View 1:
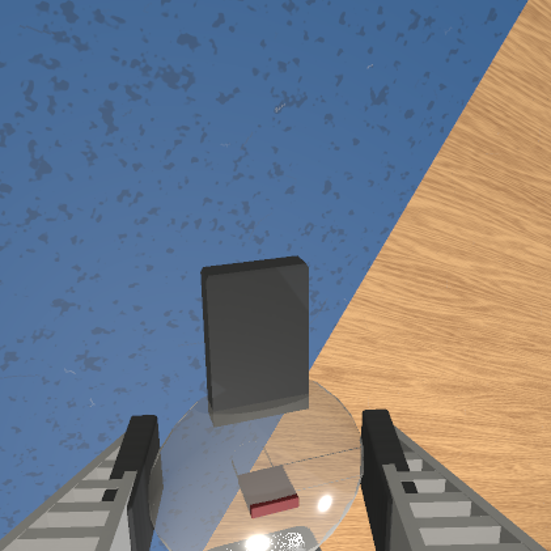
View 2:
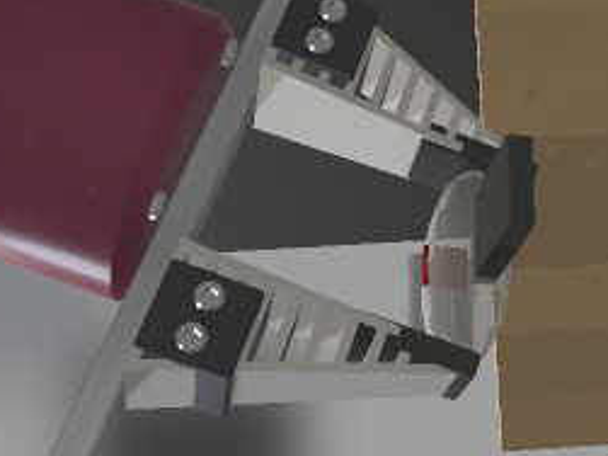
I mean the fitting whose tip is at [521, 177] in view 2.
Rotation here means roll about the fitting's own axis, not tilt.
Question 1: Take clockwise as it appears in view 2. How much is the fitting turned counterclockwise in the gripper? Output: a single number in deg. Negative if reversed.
16.6

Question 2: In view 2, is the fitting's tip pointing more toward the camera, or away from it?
toward

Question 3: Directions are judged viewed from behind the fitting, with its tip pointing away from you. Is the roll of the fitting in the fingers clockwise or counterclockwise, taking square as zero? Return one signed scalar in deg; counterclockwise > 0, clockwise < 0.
-16.6
